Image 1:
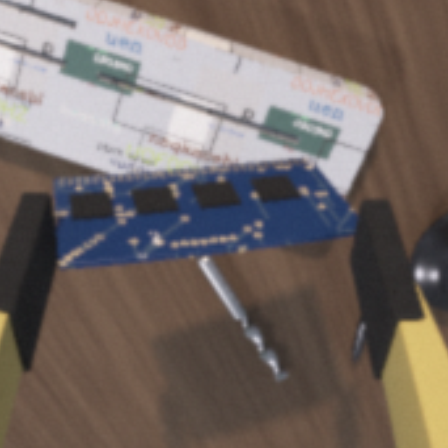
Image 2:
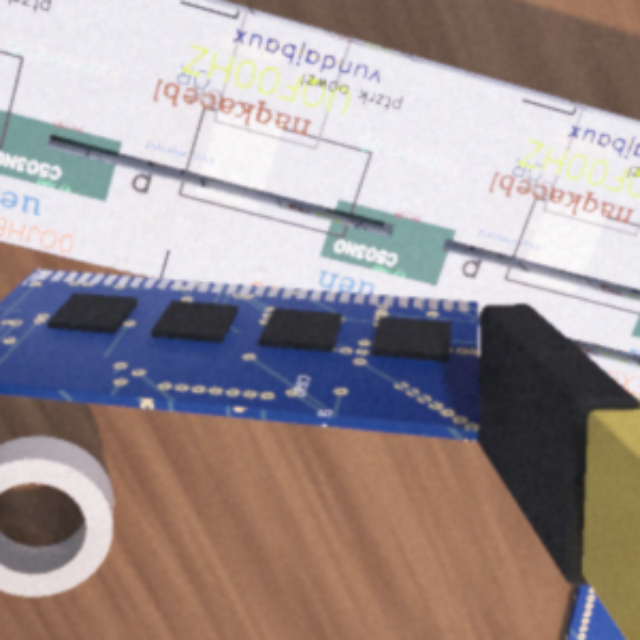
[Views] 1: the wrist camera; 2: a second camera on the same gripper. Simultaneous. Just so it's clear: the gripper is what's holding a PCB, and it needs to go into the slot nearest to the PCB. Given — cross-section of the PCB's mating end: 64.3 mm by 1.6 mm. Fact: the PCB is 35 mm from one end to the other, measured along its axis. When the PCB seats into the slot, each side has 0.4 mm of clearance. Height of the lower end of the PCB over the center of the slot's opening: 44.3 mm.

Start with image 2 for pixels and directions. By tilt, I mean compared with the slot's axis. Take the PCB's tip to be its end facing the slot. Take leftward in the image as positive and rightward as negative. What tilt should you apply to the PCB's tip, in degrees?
16°

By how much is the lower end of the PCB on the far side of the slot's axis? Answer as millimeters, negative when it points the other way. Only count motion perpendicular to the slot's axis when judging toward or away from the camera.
+3

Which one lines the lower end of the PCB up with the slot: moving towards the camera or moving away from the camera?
Towards

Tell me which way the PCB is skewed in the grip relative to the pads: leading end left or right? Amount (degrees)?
Right, 14°

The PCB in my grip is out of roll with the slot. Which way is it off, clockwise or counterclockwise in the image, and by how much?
Counterclockwise, by 17°.

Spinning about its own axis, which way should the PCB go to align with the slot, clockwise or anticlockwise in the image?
It should go clockwise.
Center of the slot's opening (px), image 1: (199, 108)
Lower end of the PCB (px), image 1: (185, 170)
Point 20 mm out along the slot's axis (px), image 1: (194, 137)
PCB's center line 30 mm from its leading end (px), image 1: (215, 236)
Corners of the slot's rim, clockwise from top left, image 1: (99, 72), (299, 137), (296, 144), (97, 79)
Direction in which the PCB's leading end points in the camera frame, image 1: [-0.23, -0.35, 0.91]
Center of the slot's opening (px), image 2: (224, 186)
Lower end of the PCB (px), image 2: (247, 289)
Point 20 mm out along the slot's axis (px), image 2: (232, 220)
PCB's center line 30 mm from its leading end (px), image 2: (196, 385)
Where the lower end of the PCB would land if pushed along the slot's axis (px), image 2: (226, 200)
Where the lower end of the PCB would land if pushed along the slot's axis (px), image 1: (198, 101)
